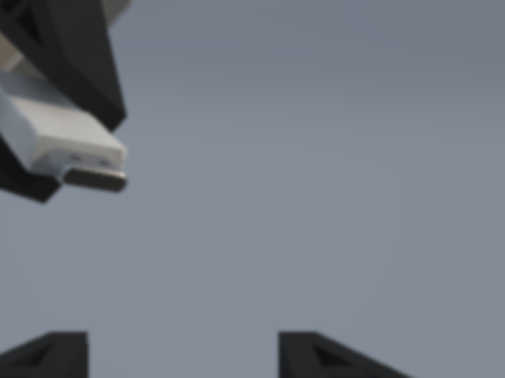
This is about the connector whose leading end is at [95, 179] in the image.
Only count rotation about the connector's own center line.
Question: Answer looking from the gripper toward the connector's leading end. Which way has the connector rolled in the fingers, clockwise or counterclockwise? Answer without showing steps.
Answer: Clockwise

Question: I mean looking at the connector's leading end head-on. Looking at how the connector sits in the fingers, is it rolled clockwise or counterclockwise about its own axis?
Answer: Counterclockwise

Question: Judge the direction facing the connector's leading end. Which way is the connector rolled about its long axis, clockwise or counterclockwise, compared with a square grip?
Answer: Counterclockwise
